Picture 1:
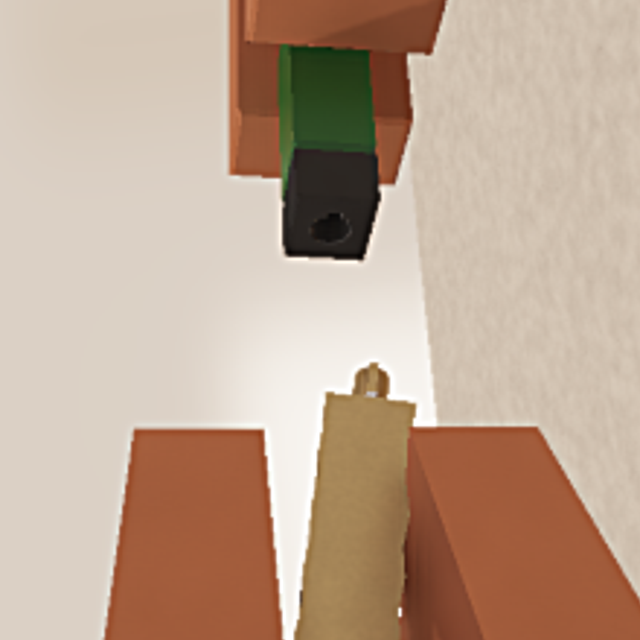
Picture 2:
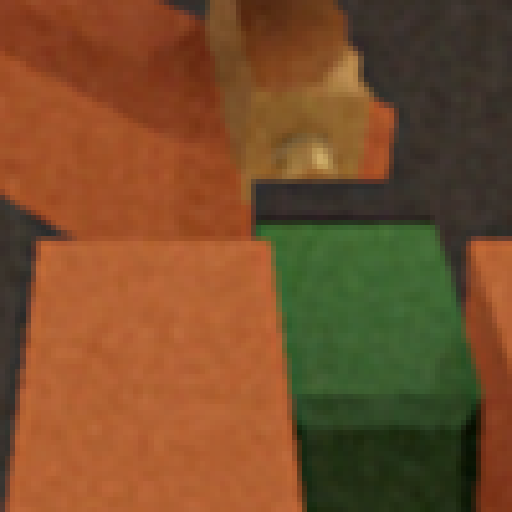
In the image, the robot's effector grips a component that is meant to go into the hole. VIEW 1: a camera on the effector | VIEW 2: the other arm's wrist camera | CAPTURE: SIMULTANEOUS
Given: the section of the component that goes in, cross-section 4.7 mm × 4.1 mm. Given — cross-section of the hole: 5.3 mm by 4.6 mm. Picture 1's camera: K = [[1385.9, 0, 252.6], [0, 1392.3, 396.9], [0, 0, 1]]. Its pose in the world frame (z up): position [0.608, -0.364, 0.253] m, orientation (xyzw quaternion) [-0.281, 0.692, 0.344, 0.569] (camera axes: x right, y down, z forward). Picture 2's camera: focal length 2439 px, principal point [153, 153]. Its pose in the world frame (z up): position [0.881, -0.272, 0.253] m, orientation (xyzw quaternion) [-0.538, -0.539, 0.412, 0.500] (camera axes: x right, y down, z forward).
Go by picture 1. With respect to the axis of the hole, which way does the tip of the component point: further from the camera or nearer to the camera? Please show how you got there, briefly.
If it were straight, the component would be seen about 56° from end-on
It's seen about 50° from end-on
Its rear end leans 56 - 50 = 6° nearer to the camera, so its tip points further from the camera
Final answer: Further
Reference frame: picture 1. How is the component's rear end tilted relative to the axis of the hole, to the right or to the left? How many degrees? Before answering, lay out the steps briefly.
Tip at [372, 377]
30 mm back along its center line: [348, 611]
If it were straight, that would be at [390, 626]
The difference has a component of 40.6 px to the left
At about 10.14 px/mm, that's 40.6 / 10.14 = 4.0 mm
Its rear end leans asin(4.0 / 30) = 8° that way, so its tip points to the right
Final answer: 8° left
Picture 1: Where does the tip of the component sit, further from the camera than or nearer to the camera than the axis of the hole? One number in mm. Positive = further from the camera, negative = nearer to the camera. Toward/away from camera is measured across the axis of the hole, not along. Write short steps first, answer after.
Picture 1: tip at [372, 377], hole at [331, 230]
Picture 2: tip at [315, 190], hole at [333, 246]
Let g be the gap along the axis, d the offset away from picture 1's camera, and s the offset to the right in picture 1
s ≈ 3.7 mm
In picture 1 it looks 16.5 mm out along the axis: 0.76 g + 0.65 d - 0.01 s = 16.5
In picture 2 it looks -0.6 mm across the axis (right is positive): 0.92 d - 0.39 s = -0.6
Solving: g = 21.0 mm, d = 0.9 mm
Final answer: 0.9
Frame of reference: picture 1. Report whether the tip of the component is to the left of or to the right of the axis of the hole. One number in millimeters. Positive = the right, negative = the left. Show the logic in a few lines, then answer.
Tip at [372, 377], hole at [331, 230]
Gap along the axis ≈ 20.9 mm
Pushed straight in, it lands at [361, 233]
Its miss has a component of 30.6 px to the right
Scale that way ≈ 8.37 px/mm
Offset = 30.6 / 8.37 = 3.7 mm
Final answer: 3.7
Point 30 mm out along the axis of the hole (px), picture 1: [343, 444]
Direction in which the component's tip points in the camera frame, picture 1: [0.13, -0.77, 0.62]
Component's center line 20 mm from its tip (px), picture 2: [284, 73]
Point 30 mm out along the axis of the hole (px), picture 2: [307, 105]
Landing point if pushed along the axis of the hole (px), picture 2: [334, 297]
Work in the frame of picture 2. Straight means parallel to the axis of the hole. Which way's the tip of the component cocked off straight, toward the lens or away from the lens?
Away
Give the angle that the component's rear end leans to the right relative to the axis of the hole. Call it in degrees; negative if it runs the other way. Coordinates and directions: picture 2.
-2
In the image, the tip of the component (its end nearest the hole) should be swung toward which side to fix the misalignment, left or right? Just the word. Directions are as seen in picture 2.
left
